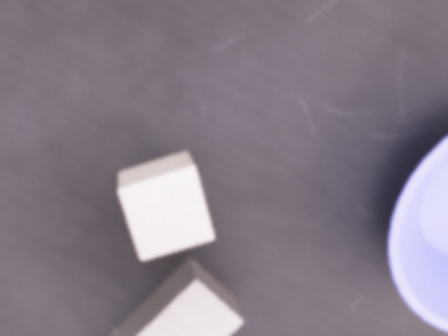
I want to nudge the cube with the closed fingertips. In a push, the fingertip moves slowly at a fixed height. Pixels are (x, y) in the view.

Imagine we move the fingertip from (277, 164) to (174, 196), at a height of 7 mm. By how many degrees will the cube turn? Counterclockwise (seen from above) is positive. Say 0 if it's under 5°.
0
